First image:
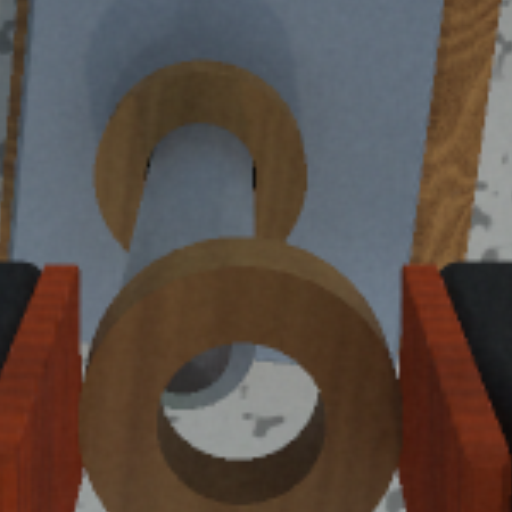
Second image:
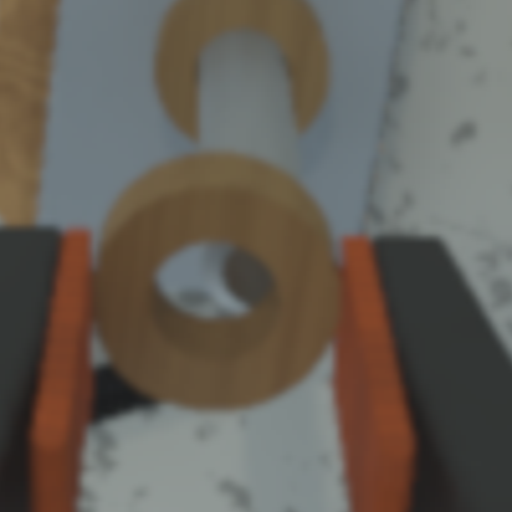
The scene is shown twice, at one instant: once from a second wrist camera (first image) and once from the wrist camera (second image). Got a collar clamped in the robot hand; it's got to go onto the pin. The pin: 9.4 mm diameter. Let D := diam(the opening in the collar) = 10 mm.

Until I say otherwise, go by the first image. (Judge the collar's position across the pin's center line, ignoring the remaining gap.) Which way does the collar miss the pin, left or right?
right
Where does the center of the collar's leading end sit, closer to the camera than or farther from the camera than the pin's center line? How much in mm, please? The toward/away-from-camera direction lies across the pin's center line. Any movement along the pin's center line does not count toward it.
2 mm farther
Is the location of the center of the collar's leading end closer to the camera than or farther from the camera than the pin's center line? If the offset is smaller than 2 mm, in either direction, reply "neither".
neither
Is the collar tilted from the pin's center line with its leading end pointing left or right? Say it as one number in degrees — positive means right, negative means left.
-1
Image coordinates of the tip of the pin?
(182, 347)
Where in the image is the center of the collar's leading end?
(239, 384)
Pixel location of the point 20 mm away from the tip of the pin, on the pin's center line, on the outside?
(170, 458)
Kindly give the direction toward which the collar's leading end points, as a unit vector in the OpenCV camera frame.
[-0.02, -0.22, 0.98]
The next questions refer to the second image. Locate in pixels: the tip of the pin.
(259, 273)
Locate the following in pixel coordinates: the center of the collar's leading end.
(216, 261)
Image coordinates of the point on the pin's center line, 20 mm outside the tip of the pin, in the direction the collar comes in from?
(268, 390)
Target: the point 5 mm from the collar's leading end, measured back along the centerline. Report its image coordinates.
(215, 288)
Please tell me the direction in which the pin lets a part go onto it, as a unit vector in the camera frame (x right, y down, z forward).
[0.02, -0.46, 0.89]
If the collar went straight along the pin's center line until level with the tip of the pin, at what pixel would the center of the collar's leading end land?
(215, 251)
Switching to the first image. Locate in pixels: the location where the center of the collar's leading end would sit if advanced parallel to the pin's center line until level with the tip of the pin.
(239, 374)
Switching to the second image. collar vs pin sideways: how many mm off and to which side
3 mm, left
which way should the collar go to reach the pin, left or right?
right
